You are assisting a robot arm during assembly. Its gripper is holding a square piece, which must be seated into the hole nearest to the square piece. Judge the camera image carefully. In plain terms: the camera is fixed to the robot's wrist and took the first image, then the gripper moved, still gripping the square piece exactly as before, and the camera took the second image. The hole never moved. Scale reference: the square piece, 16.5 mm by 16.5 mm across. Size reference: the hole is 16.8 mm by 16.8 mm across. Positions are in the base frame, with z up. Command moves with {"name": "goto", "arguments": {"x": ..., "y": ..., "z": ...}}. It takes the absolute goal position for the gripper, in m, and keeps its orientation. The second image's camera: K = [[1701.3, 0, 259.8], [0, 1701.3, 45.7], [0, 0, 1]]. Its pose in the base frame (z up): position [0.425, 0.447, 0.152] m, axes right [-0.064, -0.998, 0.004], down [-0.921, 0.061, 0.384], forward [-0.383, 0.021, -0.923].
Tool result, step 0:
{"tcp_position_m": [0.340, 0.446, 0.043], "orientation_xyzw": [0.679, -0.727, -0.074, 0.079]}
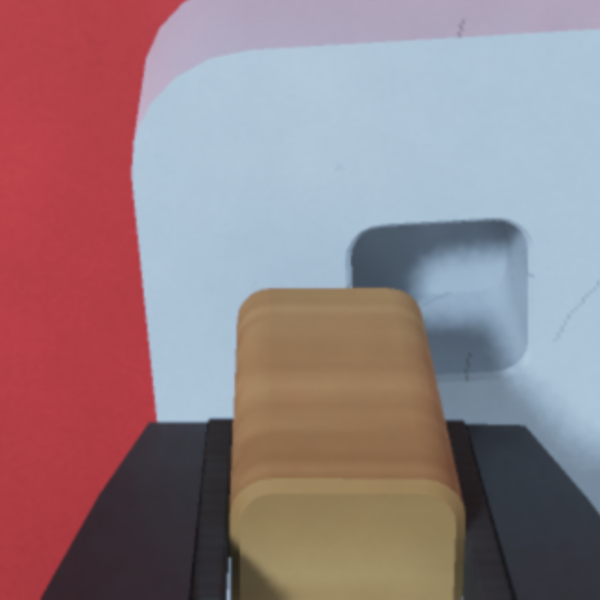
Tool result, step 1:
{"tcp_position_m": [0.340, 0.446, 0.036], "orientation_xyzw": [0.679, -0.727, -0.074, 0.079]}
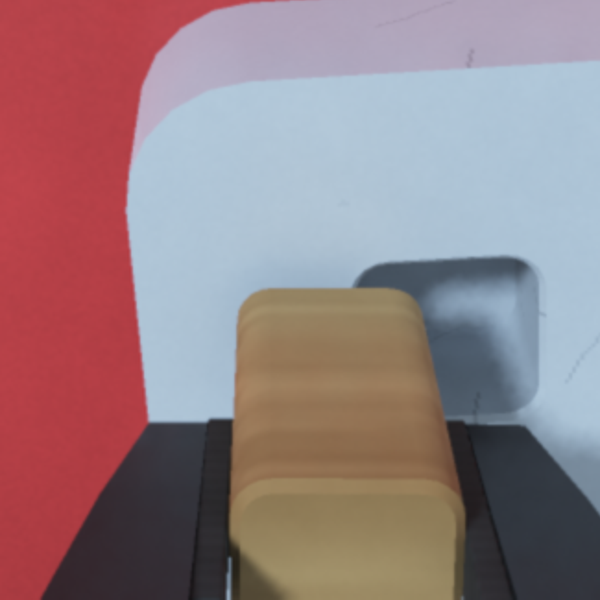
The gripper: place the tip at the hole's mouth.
{"name": "goto", "arguments": {"x": 0.340, "y": 0.435, "z": 0.033}}
